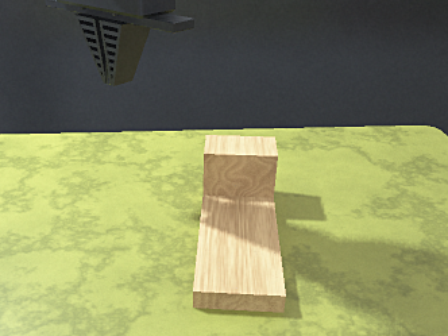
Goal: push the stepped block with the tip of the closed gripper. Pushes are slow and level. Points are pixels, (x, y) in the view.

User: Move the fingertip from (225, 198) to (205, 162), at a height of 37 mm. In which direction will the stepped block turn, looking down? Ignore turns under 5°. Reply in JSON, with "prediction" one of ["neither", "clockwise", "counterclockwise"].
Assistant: {"prediction": "clockwise"}
